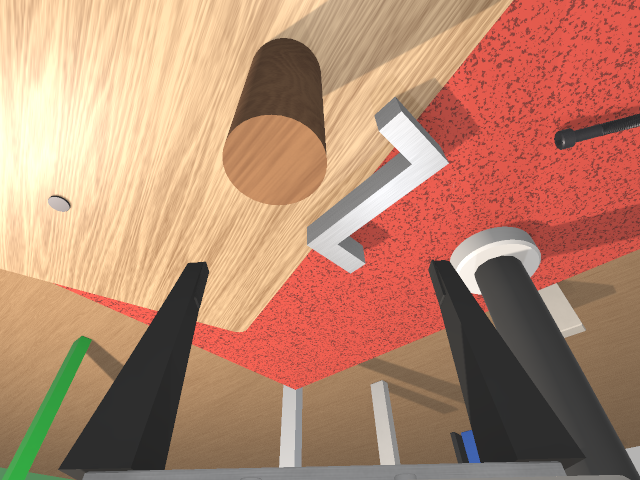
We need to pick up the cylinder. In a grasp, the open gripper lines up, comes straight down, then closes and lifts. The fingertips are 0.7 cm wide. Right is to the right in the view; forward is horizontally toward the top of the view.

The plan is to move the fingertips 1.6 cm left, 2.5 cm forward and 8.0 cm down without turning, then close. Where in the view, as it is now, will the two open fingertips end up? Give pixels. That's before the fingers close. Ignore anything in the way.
(197, 120) and (373, 120)

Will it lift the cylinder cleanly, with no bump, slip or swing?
Yes.
